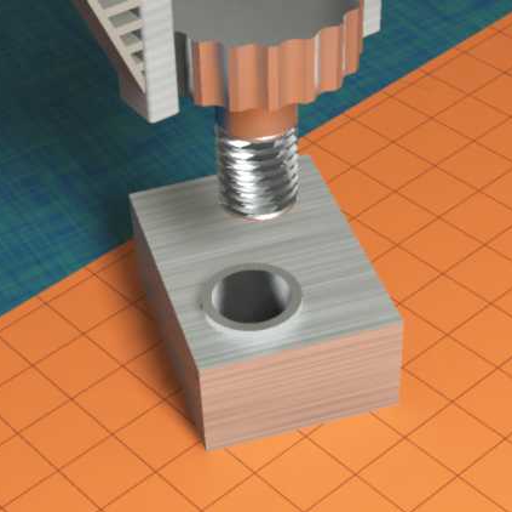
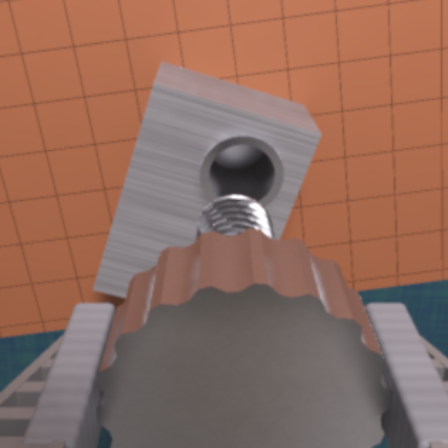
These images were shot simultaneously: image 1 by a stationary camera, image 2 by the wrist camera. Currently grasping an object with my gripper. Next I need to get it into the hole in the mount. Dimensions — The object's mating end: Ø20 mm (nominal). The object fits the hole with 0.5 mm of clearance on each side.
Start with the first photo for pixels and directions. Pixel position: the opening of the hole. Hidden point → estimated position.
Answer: x=251, y=296

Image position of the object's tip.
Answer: x=258, y=199

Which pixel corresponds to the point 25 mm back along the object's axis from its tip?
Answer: x=256, y=111

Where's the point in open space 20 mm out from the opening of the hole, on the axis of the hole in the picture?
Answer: x=248, y=236

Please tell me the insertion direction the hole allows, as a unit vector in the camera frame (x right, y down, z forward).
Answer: [0.07, 0.67, 0.74]

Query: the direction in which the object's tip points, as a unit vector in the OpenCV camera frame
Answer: [0.06, 0.69, 0.72]

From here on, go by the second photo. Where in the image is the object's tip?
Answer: x=234, y=226

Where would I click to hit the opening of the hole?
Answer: x=241, y=175

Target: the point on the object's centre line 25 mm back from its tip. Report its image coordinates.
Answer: x=237, y=288

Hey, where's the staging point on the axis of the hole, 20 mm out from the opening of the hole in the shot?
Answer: x=246, y=206

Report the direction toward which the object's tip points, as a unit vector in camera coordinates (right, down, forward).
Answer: [0.00, -0.31, 0.95]

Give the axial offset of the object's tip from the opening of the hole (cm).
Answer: 2.9

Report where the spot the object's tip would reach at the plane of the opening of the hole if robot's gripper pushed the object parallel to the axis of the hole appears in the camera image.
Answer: x=229, y=178

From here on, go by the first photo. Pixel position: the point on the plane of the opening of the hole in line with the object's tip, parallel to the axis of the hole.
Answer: x=261, y=287

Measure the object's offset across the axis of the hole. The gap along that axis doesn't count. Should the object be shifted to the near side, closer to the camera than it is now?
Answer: Yes

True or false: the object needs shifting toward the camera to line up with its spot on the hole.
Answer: True

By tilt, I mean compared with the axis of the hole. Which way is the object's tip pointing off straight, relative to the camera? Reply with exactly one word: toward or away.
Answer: toward

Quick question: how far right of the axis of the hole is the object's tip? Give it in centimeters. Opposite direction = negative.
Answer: 0.3

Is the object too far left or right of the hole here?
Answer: right

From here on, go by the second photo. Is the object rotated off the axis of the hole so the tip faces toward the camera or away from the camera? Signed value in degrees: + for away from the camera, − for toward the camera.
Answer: -1
